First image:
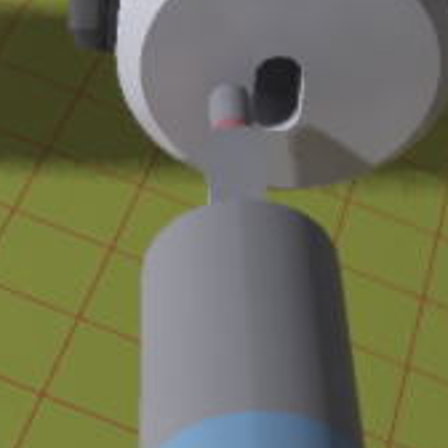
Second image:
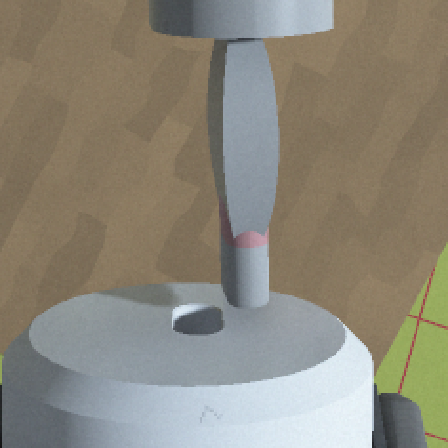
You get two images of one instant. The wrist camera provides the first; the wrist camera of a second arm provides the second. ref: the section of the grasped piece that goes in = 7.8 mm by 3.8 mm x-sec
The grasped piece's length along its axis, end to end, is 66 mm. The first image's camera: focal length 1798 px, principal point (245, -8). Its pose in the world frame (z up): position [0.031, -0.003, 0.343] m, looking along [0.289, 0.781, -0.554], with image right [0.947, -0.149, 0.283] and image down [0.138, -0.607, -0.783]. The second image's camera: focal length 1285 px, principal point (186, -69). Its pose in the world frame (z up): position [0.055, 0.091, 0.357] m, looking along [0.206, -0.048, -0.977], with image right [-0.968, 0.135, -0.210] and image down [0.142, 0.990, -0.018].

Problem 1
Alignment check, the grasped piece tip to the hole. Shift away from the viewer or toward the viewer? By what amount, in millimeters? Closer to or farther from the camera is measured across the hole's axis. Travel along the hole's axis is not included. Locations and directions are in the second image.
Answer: 2 mm toward

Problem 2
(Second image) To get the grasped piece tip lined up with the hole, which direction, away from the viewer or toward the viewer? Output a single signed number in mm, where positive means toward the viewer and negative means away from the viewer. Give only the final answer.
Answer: 2

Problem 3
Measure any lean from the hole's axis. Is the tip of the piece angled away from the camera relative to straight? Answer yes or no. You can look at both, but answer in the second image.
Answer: yes

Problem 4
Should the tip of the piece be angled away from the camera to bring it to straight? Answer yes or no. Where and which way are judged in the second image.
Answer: no

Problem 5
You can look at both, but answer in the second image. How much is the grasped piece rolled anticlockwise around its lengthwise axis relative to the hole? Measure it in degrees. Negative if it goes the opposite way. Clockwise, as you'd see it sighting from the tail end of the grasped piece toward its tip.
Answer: 6

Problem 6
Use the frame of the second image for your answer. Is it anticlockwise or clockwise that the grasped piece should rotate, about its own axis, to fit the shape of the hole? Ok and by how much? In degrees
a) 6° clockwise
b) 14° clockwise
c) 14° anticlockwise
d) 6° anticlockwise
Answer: a
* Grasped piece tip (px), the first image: (230, 116)
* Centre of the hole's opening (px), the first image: (277, 94)
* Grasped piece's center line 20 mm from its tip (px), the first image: (239, 259)
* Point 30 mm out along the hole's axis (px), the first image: (289, 325)
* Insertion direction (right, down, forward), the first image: [-0.01, -0.55, 0.83]
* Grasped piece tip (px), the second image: (244, 294)
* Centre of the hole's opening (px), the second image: (197, 318)
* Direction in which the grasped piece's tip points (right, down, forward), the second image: [0.02, 1.00, 0.05]
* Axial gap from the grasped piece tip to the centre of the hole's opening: 2 mm
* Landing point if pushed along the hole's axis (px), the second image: (244, 313)
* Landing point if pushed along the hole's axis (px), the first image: (230, 105)
